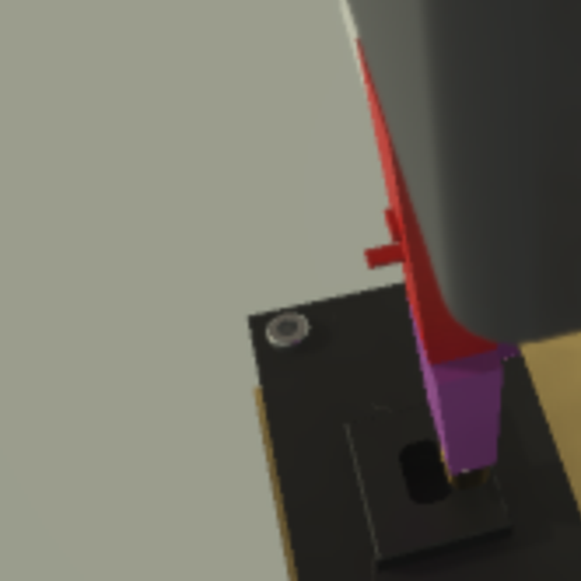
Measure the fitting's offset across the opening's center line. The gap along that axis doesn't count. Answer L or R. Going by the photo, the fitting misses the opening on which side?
R
